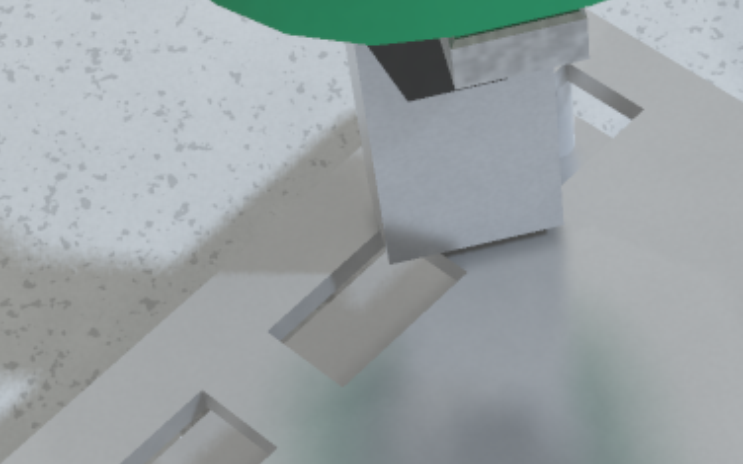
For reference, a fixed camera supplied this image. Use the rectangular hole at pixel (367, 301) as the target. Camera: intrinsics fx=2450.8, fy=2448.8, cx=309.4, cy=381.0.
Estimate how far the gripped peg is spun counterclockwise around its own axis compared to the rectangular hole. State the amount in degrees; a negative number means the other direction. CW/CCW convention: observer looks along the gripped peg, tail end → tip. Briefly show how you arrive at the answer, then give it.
Across its tip, its midline runs from [379, 225] to [551, 186]
Matched to the rectangular hole, that would run from [404, 260] to [523, 152]
So it's rolled about 35° clockwise
=> -35

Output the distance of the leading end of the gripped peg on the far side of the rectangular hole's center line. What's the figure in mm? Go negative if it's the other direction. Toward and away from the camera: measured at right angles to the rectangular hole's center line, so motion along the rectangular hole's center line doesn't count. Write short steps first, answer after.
Tip at [465, 205], rectangular hole at [367, 301]
Gap along the axis ≈ 1.9 mm
Pushed straight in, it lands at [466, 215]
Its miss has a component of 71.2 px to the far side
Scale that way ≈ 6.52 px/mm
Offset = 71.2 / 6.52 = 10.9 mm
=> +10.9

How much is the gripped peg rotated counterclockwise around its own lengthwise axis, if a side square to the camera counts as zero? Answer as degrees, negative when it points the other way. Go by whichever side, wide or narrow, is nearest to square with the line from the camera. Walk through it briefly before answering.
Across its tip, its midline runs from [379, 225] to [551, 186]
Square to the camera, that would run from [377, 216] to [553, 195]
So it's rolled about 8° counterclockwise
=> +8
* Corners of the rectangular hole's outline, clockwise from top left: [266, 331], [391, 219], [467, 272], [342, 387]
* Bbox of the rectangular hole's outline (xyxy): [266, 219, 467, 387]
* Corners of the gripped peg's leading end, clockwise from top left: [368, 187], [538, 148], [563, 224], [389, 264]
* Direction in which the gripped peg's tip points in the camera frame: [0.12, 0.56, 0.82]
